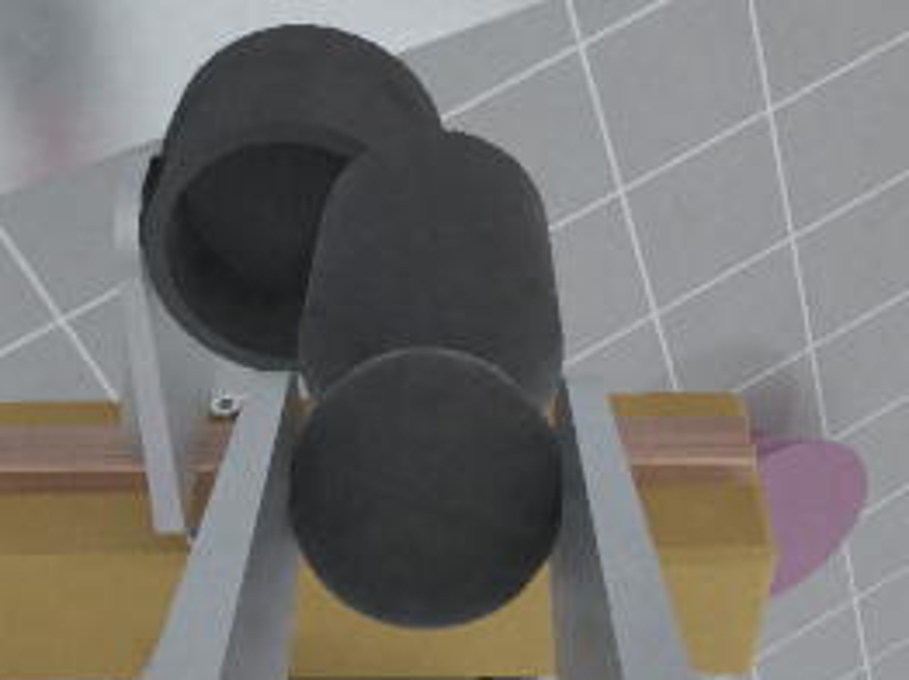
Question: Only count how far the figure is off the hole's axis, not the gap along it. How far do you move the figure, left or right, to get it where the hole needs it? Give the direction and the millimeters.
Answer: 16.7 mm left
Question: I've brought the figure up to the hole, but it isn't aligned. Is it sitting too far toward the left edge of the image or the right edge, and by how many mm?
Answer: The right edge, 16.7 mm
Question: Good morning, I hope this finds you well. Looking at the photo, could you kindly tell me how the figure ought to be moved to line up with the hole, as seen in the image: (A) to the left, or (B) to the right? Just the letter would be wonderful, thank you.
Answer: A
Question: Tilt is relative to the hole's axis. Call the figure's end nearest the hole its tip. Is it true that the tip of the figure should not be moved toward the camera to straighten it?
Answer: No
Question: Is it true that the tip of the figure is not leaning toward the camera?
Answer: Yes
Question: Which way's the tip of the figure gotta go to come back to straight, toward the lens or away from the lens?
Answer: Toward
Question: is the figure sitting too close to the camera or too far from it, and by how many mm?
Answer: too close to the camera, 6.4 mm
